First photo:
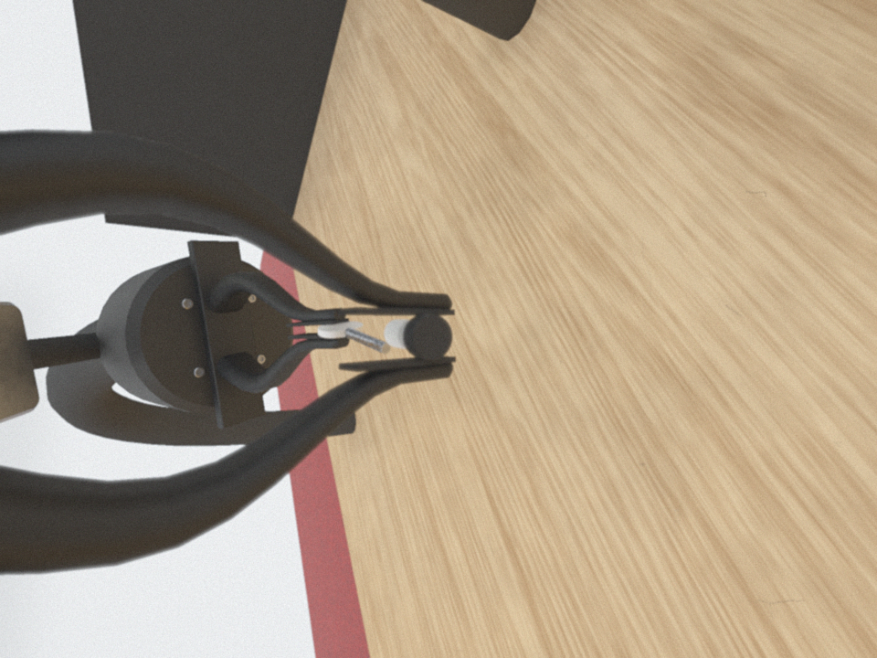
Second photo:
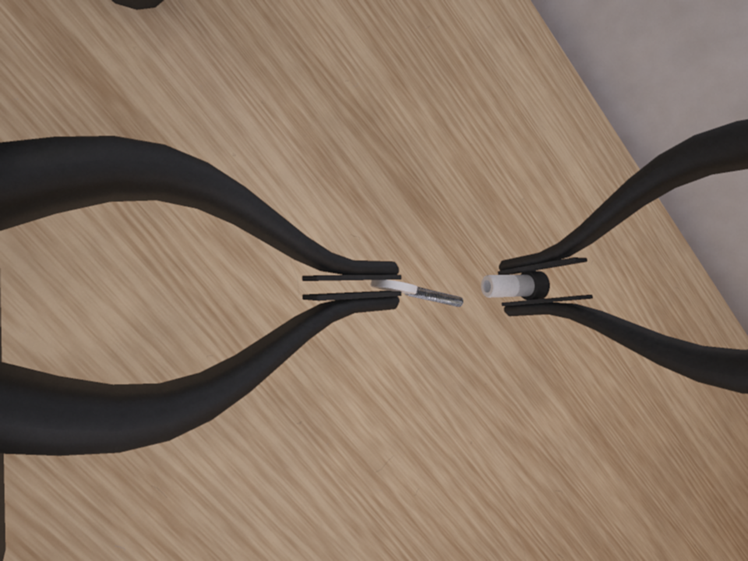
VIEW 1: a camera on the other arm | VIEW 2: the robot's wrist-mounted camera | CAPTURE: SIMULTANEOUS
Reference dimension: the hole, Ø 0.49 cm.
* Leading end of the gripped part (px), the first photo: (386, 348)
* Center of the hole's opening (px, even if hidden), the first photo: (396, 333)
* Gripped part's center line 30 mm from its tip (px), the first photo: (340, 329)
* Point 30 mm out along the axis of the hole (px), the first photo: (366, 329)
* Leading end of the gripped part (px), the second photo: (459, 302)
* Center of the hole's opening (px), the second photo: (486, 286)
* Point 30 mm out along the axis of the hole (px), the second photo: (413, 287)
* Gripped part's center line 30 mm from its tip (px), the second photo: (392, 286)
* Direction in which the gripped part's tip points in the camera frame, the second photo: [0.85, 0.20, 0.49]
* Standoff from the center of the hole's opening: 11.4 mm
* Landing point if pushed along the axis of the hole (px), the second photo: (486, 301)
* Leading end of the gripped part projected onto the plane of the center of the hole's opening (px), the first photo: (399, 351)
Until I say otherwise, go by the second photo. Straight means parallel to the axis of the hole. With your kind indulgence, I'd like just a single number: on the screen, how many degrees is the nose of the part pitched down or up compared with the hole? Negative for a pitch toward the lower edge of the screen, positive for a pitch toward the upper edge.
-11°
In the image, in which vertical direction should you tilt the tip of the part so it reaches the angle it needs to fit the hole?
Up
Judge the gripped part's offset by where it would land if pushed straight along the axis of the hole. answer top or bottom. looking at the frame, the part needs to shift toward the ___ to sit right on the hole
top
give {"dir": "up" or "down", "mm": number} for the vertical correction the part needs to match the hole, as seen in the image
{"dir": "up", "mm": 5.6}
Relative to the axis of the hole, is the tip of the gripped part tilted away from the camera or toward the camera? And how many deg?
Away, 14°
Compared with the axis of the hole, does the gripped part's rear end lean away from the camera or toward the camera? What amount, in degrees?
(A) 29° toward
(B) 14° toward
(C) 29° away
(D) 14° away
B
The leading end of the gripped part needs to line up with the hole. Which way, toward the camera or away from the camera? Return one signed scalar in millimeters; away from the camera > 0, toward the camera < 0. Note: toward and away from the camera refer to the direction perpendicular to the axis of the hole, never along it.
-0.4
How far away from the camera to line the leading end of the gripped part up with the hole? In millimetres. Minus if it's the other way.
-0.4
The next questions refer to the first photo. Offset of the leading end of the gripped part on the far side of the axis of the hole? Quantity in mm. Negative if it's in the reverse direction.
1.8
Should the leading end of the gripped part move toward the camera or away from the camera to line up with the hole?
Toward
